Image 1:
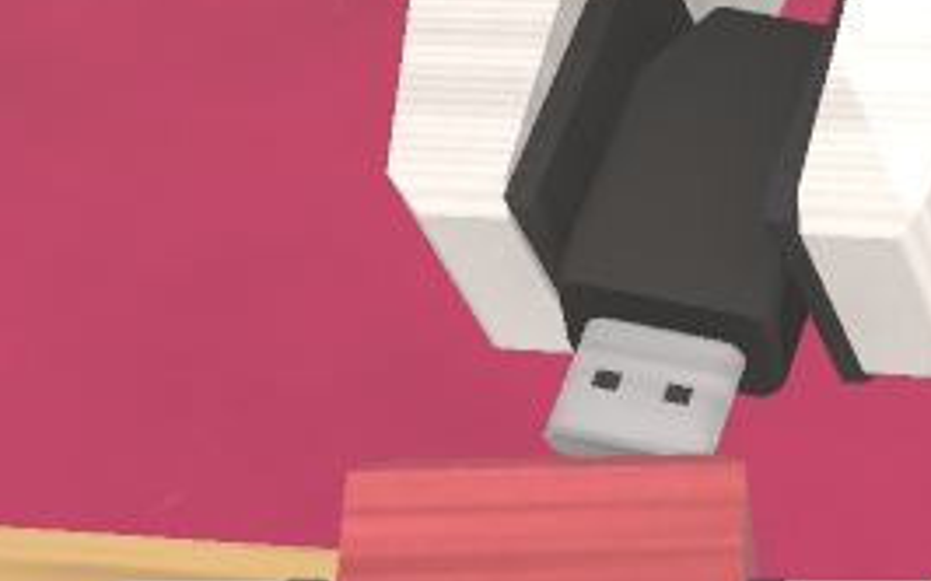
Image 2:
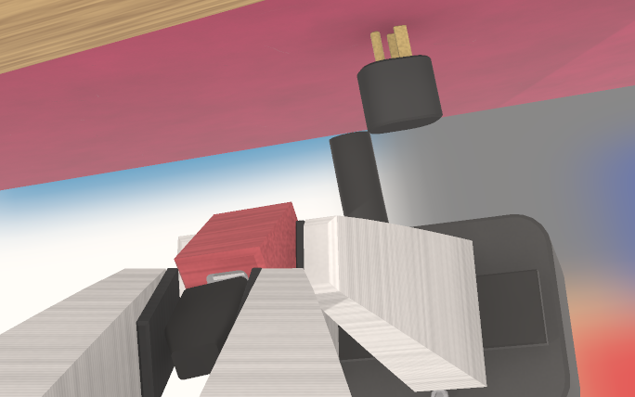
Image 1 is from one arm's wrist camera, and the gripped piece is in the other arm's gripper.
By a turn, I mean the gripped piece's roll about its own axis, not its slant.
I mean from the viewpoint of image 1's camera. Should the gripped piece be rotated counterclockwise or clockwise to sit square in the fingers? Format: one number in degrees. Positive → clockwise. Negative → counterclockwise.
-13.6

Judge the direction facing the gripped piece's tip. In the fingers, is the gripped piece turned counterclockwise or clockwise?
clockwise
